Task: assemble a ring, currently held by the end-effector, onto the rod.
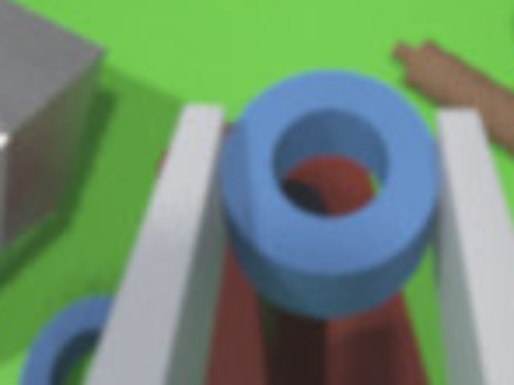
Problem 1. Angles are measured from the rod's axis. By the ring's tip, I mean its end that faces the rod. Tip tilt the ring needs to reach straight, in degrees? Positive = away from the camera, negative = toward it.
+3°
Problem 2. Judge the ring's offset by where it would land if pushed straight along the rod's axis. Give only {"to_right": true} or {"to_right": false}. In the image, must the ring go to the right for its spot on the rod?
{"to_right": false}
